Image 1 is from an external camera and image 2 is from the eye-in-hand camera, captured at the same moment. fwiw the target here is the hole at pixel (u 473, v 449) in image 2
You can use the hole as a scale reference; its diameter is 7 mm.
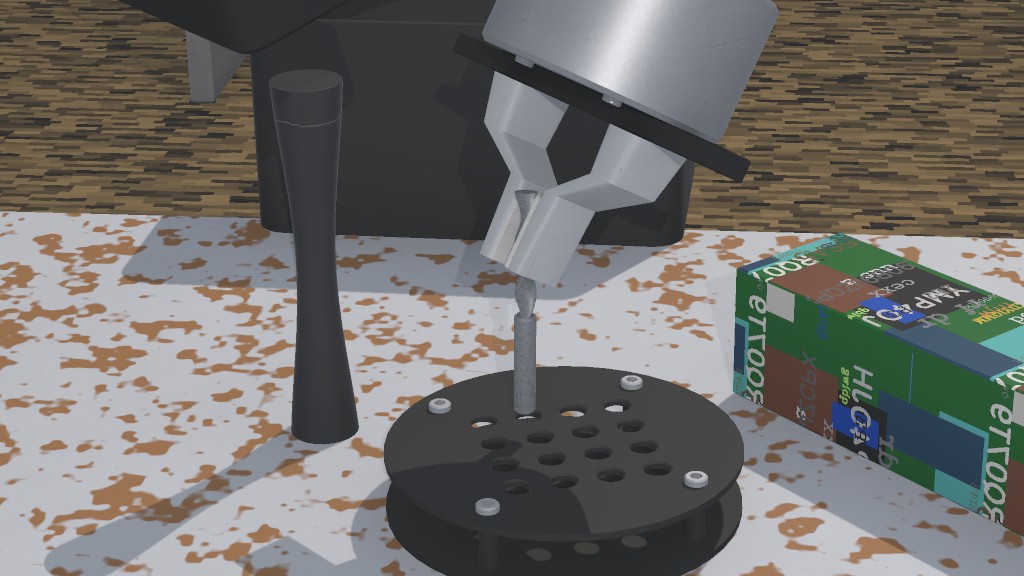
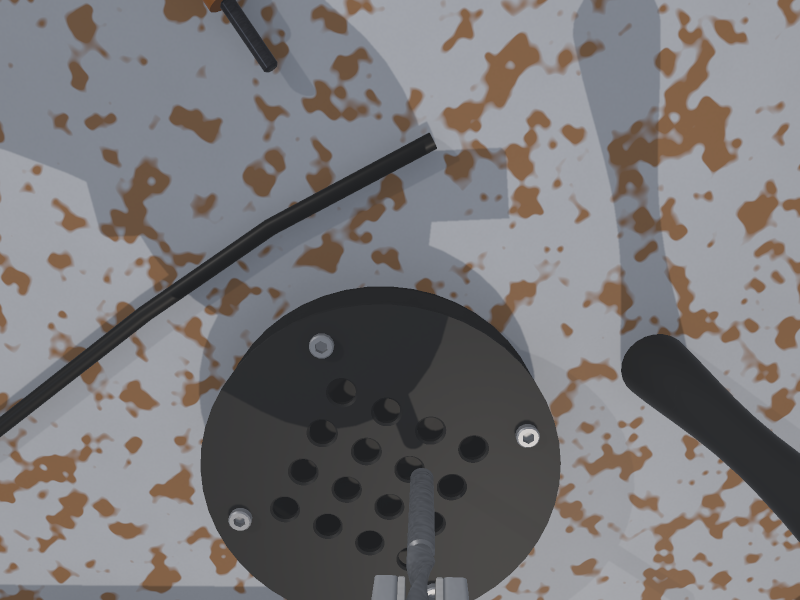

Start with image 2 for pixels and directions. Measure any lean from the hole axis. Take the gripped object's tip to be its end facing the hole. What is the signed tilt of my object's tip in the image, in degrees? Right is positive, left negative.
3°
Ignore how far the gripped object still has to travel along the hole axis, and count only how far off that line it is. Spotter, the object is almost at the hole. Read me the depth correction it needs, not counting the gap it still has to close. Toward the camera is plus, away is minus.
+0.9 mm
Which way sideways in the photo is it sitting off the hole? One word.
left
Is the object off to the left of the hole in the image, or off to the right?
It's off to the left.
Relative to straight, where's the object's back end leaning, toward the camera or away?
It's leaning toward the camera.
